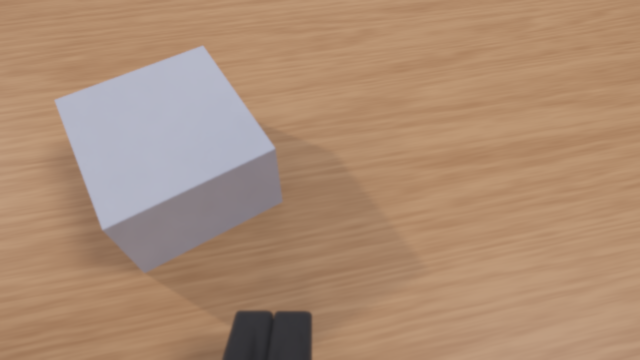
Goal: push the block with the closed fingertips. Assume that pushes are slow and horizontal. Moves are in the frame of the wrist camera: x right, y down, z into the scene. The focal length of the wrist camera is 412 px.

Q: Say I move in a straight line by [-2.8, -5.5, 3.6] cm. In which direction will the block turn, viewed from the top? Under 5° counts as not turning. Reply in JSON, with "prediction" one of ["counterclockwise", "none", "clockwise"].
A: {"prediction": "counterclockwise"}
